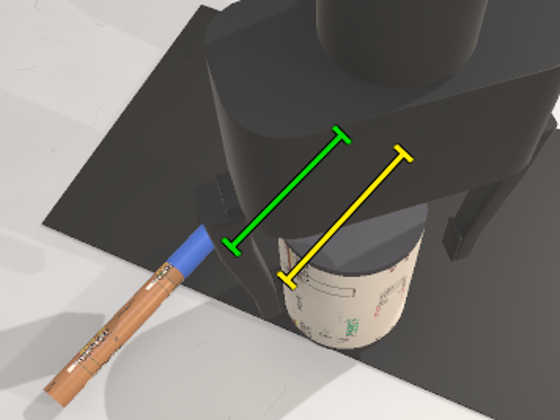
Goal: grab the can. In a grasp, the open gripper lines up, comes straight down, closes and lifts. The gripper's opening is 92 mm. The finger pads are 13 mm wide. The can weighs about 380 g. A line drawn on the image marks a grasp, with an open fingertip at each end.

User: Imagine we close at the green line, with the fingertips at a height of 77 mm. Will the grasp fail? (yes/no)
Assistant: yes
